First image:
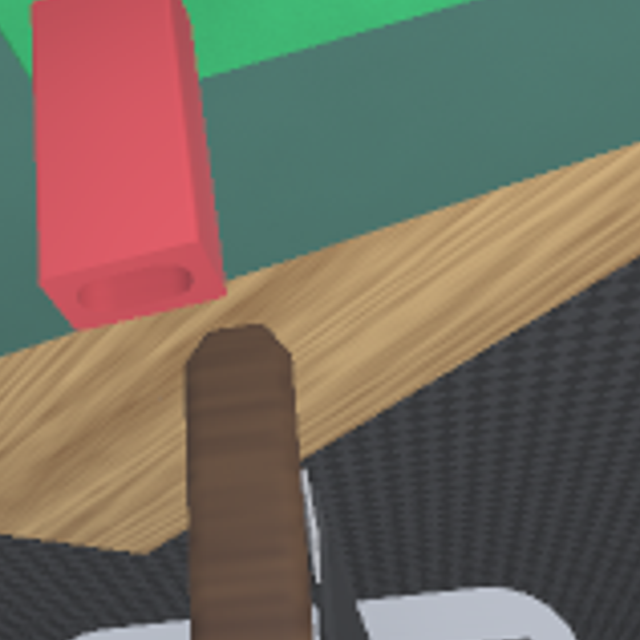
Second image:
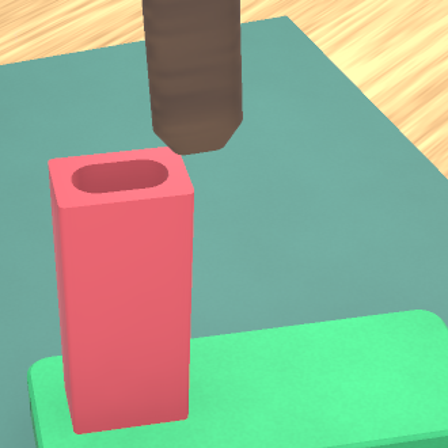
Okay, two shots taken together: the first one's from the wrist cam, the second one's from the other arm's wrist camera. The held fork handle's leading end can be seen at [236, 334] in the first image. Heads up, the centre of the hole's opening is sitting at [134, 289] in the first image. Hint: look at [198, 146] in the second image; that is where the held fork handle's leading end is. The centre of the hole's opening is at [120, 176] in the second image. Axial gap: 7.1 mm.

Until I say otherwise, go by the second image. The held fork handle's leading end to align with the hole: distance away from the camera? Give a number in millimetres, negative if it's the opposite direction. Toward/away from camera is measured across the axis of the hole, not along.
+2.6

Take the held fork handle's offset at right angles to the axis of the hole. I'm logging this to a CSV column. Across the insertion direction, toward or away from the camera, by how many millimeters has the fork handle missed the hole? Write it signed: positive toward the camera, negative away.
2.6

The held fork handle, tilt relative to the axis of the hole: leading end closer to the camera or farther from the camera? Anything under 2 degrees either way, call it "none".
none

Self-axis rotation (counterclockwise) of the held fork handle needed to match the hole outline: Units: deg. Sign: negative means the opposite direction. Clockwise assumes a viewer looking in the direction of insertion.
+1

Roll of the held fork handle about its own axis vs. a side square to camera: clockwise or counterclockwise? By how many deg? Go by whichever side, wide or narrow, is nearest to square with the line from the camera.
counterclockwise, 9 degrees
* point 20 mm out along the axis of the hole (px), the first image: [146, 429]
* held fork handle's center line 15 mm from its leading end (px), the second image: [194, 56]
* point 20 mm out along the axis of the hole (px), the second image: [117, 59]
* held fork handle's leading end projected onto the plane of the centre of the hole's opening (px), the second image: [197, 185]
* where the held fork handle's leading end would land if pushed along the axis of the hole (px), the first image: [230, 287]

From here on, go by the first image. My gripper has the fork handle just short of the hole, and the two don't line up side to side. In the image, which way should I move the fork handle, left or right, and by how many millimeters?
Left, 12.3 mm

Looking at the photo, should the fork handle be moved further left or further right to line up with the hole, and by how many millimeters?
Further left, 12.3 mm
